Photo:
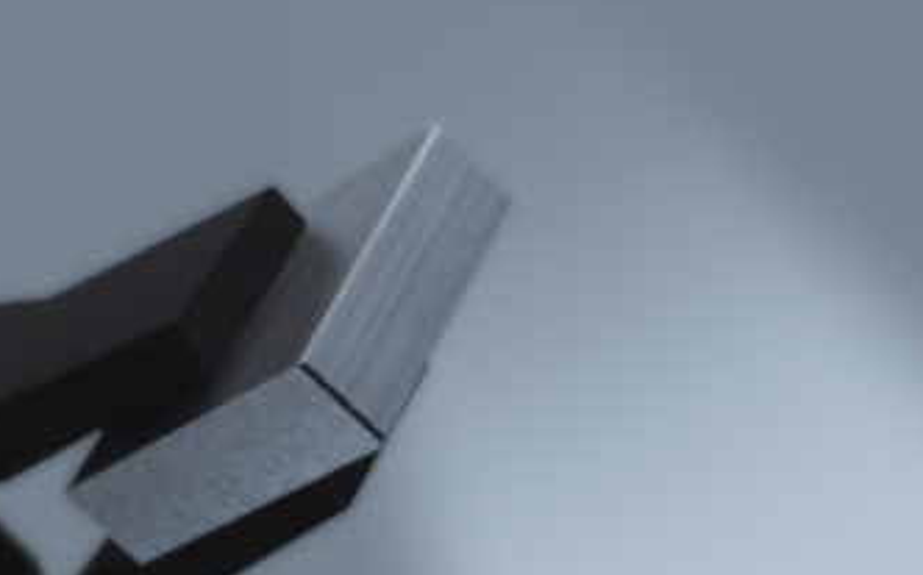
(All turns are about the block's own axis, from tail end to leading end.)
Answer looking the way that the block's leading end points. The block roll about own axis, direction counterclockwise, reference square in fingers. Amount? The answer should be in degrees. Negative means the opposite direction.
-4.2
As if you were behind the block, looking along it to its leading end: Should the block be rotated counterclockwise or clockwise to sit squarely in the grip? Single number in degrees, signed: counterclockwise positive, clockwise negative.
+4.2
